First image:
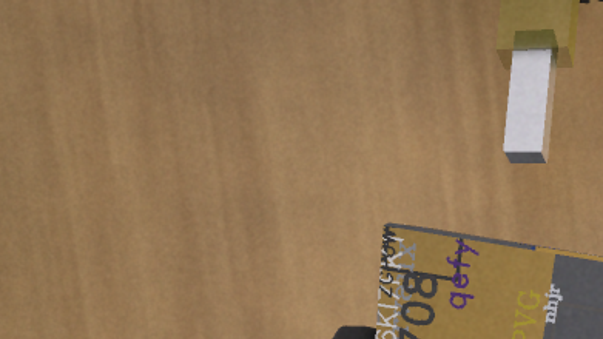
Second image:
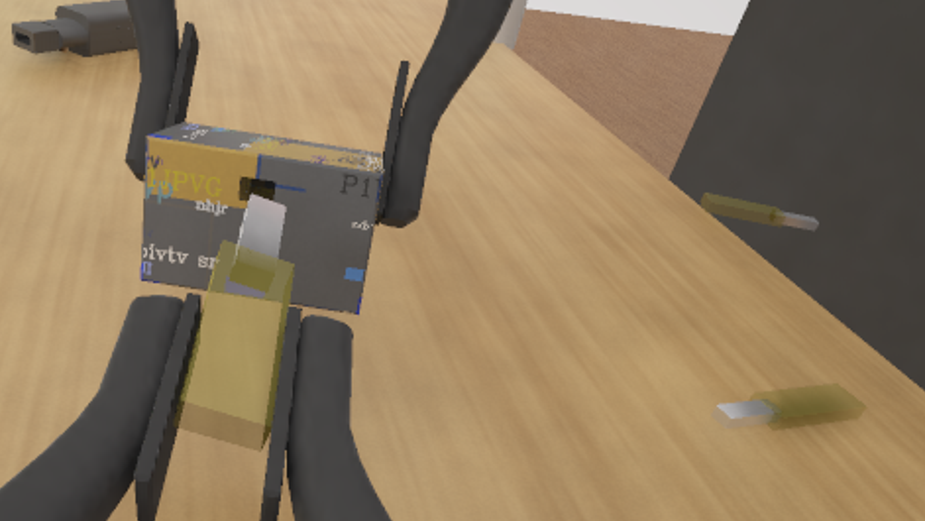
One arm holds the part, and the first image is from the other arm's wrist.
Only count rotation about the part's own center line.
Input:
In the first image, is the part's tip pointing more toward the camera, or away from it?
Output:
toward
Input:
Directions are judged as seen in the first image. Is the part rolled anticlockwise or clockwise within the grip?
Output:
anticlockwise
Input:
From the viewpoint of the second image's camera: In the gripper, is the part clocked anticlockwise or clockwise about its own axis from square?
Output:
clockwise
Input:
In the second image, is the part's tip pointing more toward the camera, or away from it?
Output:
away
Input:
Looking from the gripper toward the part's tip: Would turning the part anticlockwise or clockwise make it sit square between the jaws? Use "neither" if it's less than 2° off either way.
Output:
anticlockwise
